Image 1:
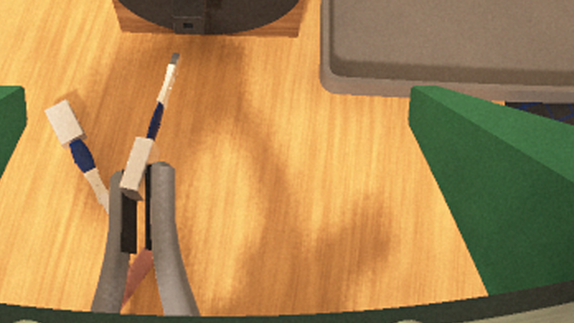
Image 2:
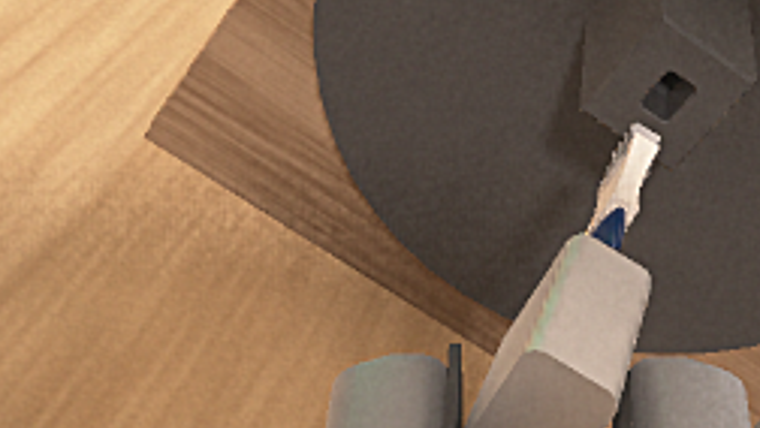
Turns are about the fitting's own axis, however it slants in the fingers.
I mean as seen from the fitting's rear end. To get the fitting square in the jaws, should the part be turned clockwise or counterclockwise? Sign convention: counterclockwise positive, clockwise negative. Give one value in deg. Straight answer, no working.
30
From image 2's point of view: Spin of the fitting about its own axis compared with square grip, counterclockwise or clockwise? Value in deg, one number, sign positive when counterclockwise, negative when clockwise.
-30
